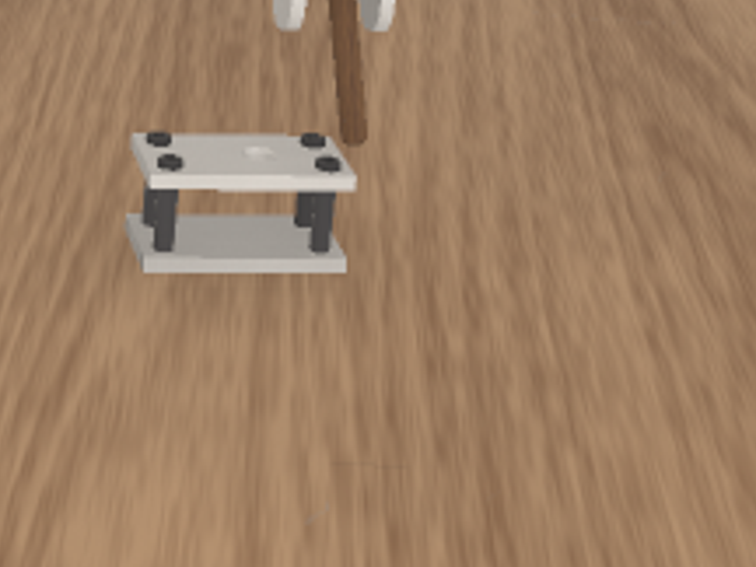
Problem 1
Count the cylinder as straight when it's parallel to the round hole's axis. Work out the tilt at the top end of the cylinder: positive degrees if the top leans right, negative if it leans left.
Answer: -10.8°
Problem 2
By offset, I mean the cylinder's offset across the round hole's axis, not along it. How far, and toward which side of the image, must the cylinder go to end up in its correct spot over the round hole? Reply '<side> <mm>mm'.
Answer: left 22.2mm
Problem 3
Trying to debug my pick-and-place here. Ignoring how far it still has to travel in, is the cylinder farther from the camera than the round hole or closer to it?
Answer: Farther
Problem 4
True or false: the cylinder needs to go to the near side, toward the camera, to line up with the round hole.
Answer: True
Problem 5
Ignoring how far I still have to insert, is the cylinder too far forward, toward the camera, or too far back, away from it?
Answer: It's too far back.
